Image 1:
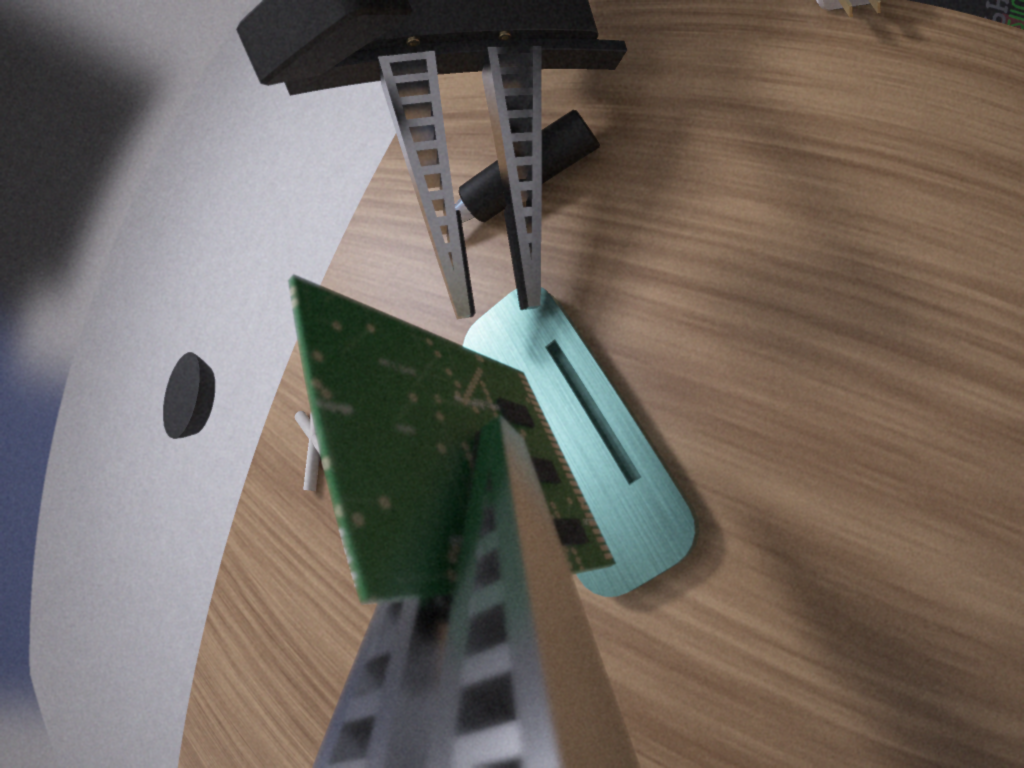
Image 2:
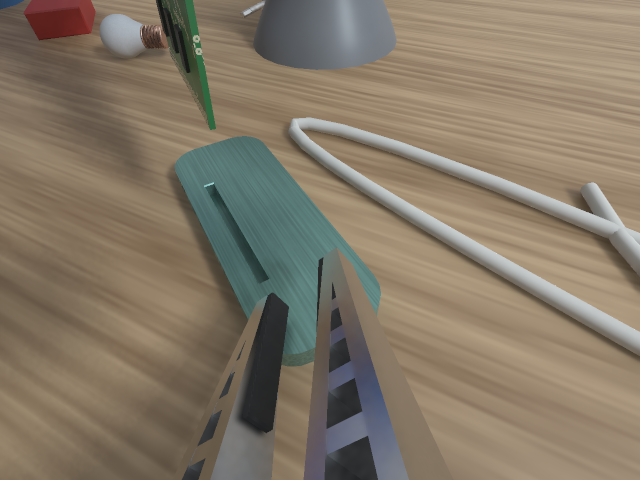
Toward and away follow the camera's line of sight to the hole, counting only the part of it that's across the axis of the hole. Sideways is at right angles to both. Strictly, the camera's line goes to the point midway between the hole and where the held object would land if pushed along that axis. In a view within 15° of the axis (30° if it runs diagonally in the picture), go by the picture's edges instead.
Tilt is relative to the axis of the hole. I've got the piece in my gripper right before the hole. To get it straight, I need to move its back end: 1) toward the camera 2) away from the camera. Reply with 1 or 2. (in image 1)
1
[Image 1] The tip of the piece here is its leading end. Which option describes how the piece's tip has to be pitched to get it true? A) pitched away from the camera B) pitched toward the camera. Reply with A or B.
A
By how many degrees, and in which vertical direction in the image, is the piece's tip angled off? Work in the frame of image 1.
2° up
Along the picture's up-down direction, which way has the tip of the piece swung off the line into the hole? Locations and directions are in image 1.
Upward
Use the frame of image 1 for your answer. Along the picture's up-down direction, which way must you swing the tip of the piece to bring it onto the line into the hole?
Downward
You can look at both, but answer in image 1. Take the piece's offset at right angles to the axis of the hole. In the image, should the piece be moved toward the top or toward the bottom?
Top
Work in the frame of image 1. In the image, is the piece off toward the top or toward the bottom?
Bottom
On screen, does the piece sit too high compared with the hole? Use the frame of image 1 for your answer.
No
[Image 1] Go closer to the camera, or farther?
Farther.
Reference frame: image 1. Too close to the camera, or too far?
Too close.
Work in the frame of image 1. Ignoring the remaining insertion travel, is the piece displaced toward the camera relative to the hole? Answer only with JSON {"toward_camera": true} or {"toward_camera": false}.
{"toward_camera": true}
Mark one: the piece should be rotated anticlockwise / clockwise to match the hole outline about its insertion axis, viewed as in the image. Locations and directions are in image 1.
anticlockwise
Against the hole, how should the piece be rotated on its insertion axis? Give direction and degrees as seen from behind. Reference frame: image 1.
Anticlockwise 3°
